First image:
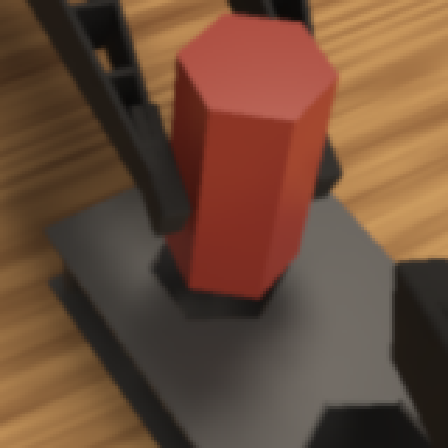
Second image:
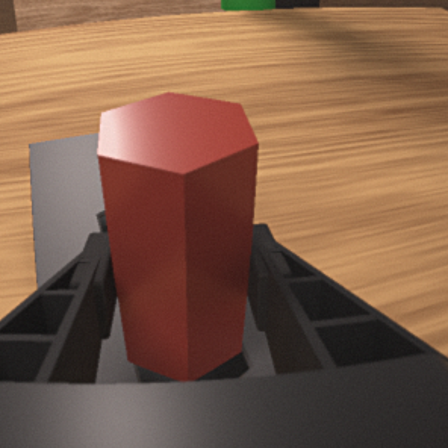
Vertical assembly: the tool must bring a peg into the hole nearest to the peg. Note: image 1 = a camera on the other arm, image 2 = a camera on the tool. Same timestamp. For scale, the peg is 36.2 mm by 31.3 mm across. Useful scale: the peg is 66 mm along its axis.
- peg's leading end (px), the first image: (230, 245)
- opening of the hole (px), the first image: (218, 267)
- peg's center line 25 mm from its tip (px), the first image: (240, 184)
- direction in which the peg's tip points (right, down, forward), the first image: [-0.02, 0.67, 0.74]
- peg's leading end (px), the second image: (181, 332)
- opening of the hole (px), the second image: (189, 355)
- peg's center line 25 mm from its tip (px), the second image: (180, 270)
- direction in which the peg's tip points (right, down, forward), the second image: [0.05, 0.85, 0.53]
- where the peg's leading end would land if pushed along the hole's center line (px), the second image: (182, 353)
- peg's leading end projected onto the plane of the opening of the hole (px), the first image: (227, 267)

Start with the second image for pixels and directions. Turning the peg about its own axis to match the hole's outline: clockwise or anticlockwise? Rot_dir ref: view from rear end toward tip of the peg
anticlockwise

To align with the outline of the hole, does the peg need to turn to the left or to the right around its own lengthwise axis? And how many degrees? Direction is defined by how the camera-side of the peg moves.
10° right

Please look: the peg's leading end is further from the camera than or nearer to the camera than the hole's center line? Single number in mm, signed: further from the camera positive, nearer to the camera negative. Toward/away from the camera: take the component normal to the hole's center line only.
+0.8

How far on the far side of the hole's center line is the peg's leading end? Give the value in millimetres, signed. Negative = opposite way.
+0.8

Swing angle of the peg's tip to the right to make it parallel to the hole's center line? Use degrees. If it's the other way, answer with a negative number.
-1
